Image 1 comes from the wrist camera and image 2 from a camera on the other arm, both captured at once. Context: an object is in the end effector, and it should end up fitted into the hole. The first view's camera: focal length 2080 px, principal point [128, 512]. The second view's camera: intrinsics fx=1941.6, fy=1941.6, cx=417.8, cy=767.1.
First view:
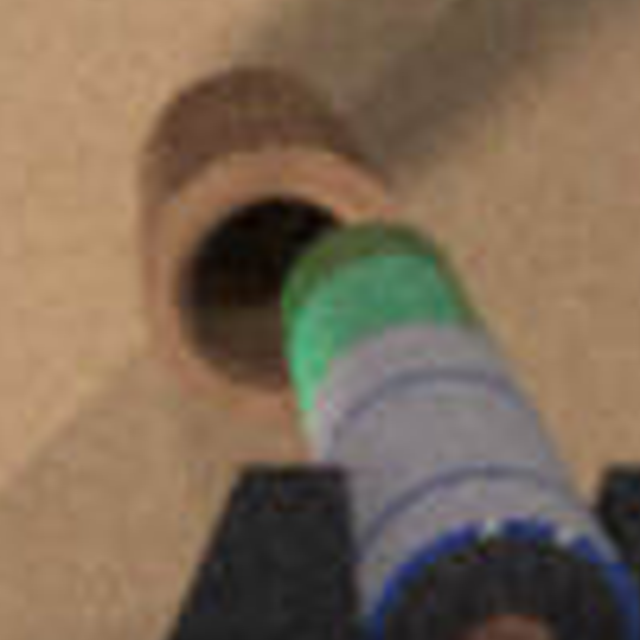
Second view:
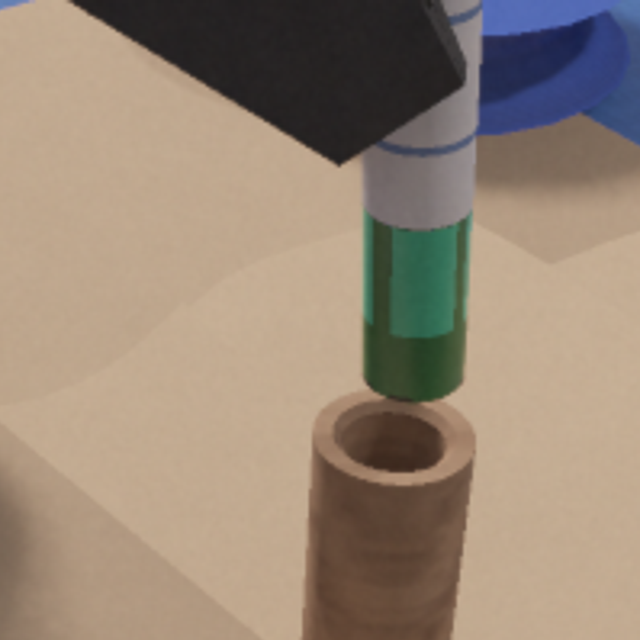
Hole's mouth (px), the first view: [281, 289]
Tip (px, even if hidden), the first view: [373, 307]
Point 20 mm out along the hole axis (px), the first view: [307, 375]
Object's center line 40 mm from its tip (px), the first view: [487, 606]
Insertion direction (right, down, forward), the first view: [0.00, -0.33, 0.94]
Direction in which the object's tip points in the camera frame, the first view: [0.00, -0.38, 0.92]
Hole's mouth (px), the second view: [394, 435]
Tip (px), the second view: [413, 376]
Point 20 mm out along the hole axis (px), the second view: [409, 269]
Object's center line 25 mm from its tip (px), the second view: [419, 146]
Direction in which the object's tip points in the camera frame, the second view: [-0.02, 0.71, 0.71]
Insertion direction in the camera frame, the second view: [-0.08, 0.71, 0.70]
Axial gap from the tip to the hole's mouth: 11 mm
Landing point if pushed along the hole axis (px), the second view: [405, 461]
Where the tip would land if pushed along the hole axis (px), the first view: [354, 267]
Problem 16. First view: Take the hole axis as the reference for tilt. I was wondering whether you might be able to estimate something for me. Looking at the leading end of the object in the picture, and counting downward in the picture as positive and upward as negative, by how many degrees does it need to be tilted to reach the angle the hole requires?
+3°
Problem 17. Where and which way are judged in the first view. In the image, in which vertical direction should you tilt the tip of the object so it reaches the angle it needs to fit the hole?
Down
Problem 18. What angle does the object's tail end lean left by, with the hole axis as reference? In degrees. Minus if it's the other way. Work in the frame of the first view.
0
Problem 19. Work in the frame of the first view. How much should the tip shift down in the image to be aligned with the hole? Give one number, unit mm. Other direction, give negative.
1
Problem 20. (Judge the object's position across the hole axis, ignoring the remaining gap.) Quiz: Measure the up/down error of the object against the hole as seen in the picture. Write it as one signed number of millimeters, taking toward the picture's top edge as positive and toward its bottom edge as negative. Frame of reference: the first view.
+1 mm
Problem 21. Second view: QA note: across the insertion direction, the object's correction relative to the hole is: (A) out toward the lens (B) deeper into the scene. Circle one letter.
B
